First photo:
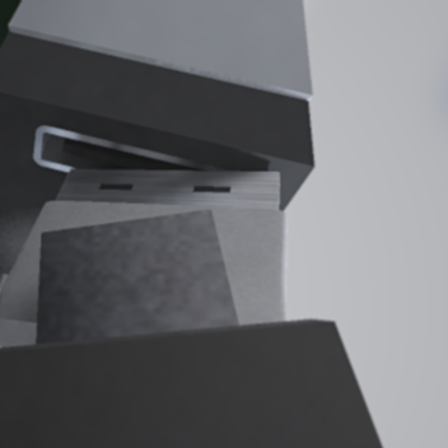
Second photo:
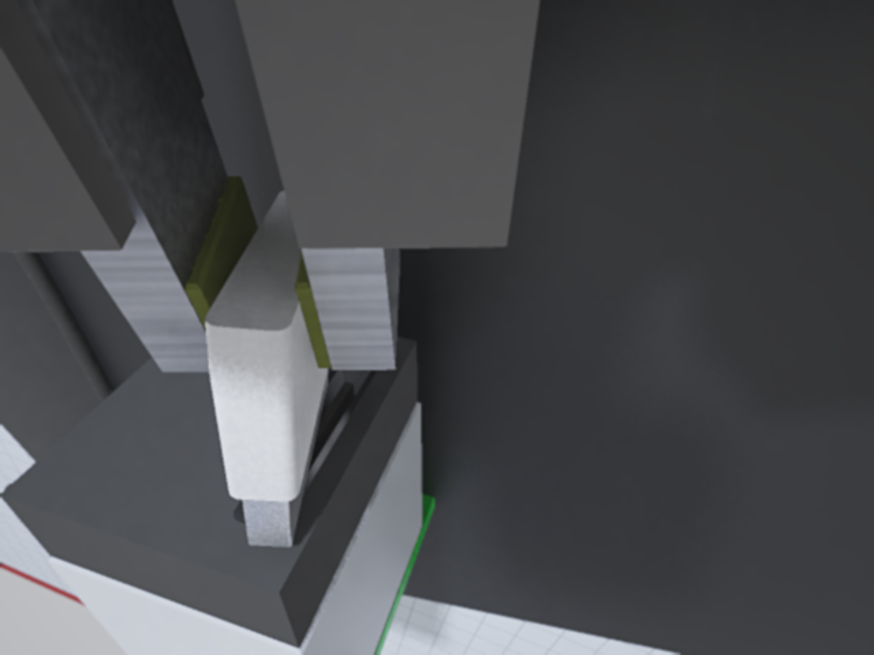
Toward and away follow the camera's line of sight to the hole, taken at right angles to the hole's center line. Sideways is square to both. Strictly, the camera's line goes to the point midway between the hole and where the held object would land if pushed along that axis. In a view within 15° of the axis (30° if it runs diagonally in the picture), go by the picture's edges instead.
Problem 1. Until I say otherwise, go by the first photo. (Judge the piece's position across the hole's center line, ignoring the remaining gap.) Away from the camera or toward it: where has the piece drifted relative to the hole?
Away from it

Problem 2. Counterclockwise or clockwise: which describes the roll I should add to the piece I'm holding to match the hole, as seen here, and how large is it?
Clockwise, 18°.

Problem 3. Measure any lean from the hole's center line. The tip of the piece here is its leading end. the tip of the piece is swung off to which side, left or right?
right

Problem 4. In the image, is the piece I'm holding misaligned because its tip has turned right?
Yes

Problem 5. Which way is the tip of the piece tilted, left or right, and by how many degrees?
Right, 4 degrees

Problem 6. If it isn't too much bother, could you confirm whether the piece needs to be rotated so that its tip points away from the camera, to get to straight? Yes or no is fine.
No

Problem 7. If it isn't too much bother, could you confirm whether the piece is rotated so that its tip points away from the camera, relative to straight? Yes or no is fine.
Yes

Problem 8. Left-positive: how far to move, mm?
5 mm

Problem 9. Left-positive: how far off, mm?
-5 mm
